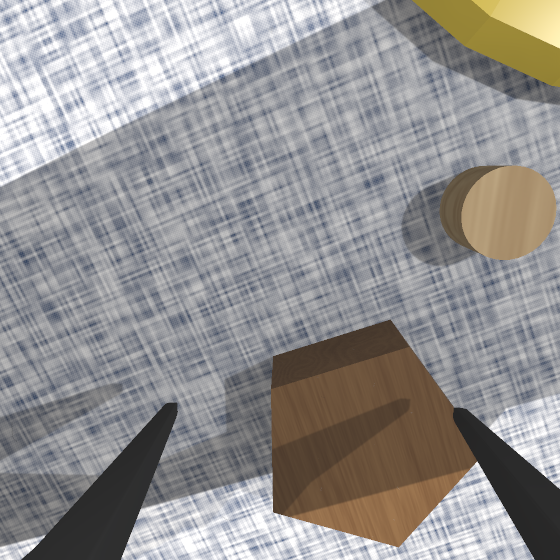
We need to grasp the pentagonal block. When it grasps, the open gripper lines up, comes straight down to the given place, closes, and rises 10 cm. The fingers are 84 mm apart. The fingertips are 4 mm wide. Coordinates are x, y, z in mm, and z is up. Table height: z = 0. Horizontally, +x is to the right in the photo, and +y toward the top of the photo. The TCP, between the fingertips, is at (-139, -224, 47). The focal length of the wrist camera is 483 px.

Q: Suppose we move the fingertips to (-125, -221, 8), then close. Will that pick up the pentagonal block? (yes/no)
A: no

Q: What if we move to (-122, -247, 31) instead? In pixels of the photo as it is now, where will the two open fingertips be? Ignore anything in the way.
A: (240, 444) and (481, 449)

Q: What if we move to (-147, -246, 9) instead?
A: (181, 410) and (395, 414)

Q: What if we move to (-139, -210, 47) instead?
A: (175, 366) and (456, 371)
